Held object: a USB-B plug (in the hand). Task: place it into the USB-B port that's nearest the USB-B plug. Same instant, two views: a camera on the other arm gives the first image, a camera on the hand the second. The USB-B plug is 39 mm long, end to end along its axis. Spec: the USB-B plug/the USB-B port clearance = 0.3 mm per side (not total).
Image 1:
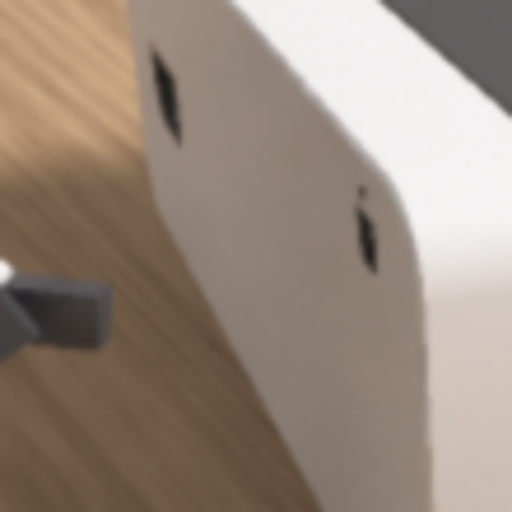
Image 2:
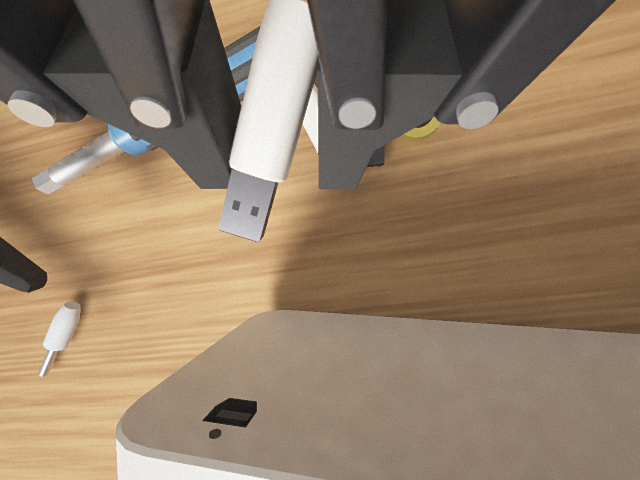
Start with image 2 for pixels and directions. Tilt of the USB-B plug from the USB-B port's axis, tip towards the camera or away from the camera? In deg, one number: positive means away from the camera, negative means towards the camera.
16
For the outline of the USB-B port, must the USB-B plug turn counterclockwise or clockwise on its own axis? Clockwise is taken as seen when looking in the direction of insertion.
clockwise
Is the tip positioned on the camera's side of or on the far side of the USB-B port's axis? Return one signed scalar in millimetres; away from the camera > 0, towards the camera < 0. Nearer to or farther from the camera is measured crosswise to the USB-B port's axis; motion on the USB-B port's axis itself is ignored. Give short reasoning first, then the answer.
Image 2: tip at [243, 232], USB-B port at [233, 411]
Image 1: tip at [105, 319], USB-B port at [367, 241]
Let g be the gap along the axis, d the offset away from image 2's camera, and s the offset to the right in image 2
s ≈ 2.2 mm
In image 2 it looks 31.3 mm out along the axis: 0.85 g + 0.52 d - 0.01 s = 31.3
In image 1 it looks 5.1 mm across the axis (down is positive): 1.0 d + 0.04 s = 5.1
Solving: g = 33.8 mm, d = 5.0 mm
=> 5.0
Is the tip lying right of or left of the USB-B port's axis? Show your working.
Tip at [243, 232], USB-B port at [233, 411]
Gap along the axis ≈ 33.7 mm
Pushed straight in, it lands at [245, 395]
Its miss has a component of 11.7 px right
Scale that way ≈ 5.26 px/mm
Offset = 11.7 / 5.26 = 2.2 mm
=> right
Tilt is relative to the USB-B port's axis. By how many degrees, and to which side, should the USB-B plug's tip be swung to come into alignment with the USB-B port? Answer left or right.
14 degrees, right
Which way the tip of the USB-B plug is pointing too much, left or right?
It points too much to the left.
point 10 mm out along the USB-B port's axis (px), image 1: [291, 251]
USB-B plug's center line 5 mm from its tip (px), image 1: [63, 314]
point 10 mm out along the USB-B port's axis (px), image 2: [233, 359]
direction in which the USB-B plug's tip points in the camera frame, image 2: [-0.30, 0.91, 0.27]
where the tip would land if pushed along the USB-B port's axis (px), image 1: [370, 280]
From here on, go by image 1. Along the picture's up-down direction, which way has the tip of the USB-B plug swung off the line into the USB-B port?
Downward
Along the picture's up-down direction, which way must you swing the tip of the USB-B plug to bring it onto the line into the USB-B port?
Upward
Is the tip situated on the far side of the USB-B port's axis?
yes
